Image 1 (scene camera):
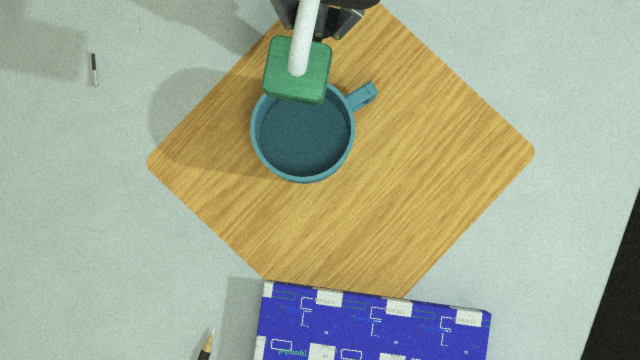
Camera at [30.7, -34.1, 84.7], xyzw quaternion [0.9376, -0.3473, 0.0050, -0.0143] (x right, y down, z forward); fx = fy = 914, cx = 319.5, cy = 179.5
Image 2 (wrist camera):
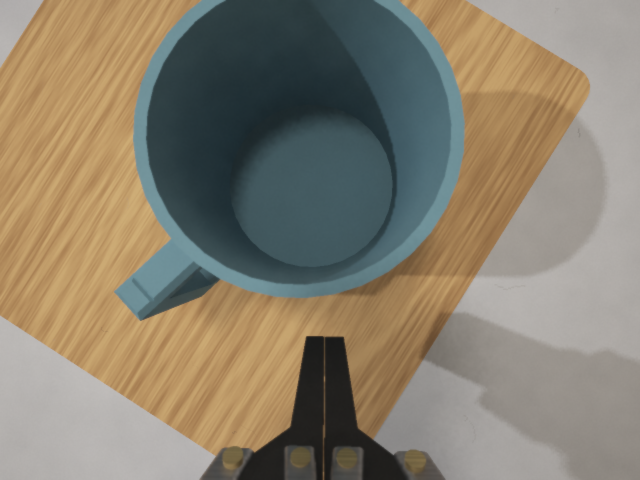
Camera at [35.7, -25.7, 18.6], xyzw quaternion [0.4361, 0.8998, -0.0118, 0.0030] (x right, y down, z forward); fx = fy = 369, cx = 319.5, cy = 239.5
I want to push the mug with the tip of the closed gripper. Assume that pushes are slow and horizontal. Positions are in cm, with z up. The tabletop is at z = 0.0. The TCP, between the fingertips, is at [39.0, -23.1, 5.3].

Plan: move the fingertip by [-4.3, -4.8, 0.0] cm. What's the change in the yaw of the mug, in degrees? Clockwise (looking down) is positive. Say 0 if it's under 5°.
0

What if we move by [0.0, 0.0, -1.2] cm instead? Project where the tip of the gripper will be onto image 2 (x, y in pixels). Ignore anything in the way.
[324, 354]

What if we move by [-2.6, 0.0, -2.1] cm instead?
[363, 298]

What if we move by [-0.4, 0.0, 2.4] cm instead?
[332, 379]

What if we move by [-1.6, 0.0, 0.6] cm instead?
[353, 333]

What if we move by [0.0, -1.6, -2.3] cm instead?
[295, 322]

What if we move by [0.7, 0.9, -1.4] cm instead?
[331, 381]

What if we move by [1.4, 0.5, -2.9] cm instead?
[314, 375]
